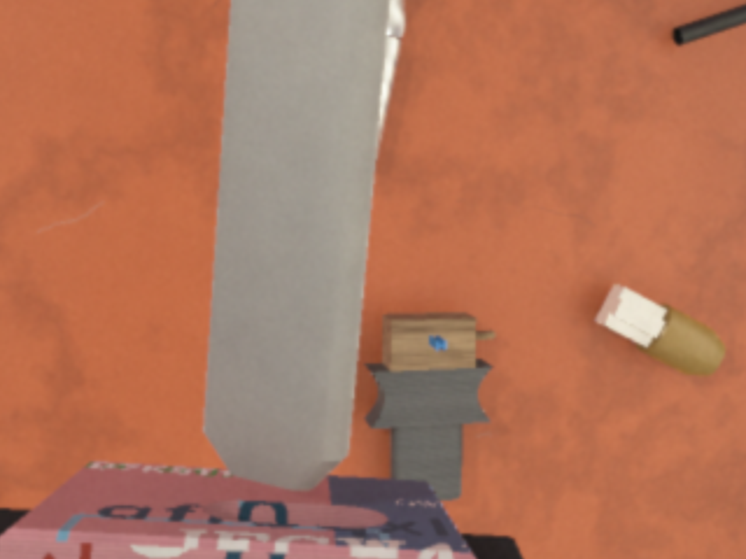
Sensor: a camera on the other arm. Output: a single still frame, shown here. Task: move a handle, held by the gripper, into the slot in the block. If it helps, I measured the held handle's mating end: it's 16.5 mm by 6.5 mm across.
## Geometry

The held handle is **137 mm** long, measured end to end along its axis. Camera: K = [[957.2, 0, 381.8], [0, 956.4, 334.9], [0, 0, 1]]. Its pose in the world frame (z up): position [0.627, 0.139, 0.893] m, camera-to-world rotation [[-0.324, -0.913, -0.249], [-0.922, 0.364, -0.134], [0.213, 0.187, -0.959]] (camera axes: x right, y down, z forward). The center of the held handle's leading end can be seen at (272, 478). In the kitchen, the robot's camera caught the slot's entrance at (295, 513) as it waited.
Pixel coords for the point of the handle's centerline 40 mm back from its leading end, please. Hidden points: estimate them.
(302, 90)

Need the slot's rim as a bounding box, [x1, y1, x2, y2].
[202, 500, 387, 527]

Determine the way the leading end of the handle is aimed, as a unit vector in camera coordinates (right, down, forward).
[-0.09, 0.98, 0.18]

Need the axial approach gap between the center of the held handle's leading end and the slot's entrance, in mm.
3 mm

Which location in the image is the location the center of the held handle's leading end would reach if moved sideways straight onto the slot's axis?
(298, 482)

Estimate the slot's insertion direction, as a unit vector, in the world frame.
[-0.90, 0.43, 0.12]

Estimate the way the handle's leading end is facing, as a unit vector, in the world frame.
[-0.91, 0.42, -0.01]

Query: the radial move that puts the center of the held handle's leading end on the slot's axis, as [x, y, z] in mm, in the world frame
[-0.9, -2.4, 1.6]

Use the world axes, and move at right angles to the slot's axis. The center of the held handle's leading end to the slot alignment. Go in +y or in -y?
-y

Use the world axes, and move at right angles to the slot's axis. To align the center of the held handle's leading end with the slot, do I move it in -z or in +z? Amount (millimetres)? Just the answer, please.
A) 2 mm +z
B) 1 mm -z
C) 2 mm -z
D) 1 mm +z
A

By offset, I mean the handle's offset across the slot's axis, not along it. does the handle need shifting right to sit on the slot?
yes

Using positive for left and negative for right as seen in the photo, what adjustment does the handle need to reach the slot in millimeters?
-3 mm

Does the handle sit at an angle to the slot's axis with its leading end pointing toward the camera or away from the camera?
away

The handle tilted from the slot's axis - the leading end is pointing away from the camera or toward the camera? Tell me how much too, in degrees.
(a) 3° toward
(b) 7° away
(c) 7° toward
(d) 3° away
b

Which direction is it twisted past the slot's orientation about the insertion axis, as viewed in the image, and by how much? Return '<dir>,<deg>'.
clockwise,28

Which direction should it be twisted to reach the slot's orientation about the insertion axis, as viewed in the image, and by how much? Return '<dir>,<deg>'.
counterclockwise,28
